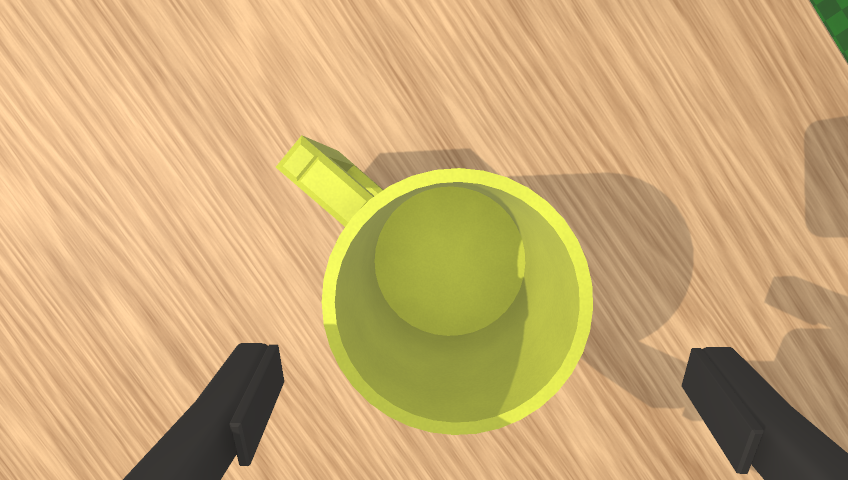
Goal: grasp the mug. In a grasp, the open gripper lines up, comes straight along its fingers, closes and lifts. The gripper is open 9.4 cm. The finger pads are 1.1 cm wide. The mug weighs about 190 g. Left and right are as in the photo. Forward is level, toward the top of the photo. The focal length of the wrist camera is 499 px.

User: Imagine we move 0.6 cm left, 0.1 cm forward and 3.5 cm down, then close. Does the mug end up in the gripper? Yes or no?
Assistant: Yes

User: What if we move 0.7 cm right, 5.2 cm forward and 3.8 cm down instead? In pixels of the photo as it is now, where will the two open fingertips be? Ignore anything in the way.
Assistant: (340, 152) and (655, 151)

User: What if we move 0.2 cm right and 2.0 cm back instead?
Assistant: (292, 445) and (690, 450)

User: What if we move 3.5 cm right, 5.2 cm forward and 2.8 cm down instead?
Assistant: (433, 151) and (774, 150)

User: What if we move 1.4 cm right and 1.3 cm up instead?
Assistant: (328, 383) and (785, 388)

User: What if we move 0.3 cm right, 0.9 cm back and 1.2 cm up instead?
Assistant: (278, 423) and (727, 429)

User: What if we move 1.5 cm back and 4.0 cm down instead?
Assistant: (322, 367) and (620, 370)
